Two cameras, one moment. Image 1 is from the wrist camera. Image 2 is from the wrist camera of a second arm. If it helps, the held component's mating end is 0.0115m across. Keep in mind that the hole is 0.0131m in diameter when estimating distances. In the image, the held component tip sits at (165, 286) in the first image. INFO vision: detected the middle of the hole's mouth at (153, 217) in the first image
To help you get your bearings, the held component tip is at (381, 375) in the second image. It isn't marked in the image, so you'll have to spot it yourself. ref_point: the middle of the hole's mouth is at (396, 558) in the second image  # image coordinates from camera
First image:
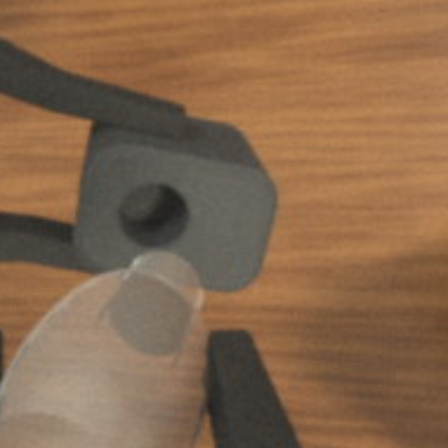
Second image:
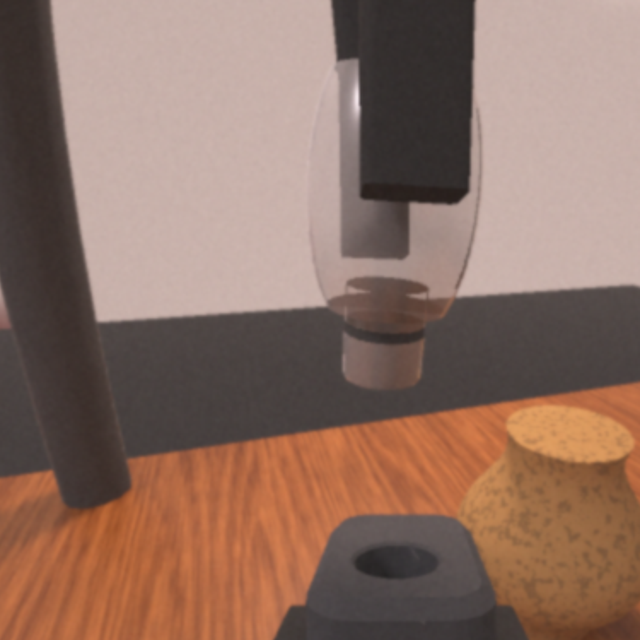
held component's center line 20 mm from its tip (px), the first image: (119, 372)
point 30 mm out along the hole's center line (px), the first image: (166, 307)
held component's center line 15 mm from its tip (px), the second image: (388, 273)
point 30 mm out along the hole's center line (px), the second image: (396, 363)
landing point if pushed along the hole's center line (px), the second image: (382, 559)
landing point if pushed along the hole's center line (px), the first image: (153, 205)

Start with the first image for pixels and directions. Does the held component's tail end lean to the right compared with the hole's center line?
no

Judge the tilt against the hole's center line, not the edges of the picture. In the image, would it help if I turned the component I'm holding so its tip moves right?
No

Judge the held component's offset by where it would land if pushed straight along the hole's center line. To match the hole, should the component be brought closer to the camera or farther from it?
Farther

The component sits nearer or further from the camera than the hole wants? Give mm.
Nearer, 2 mm.

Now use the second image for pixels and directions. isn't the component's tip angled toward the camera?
no
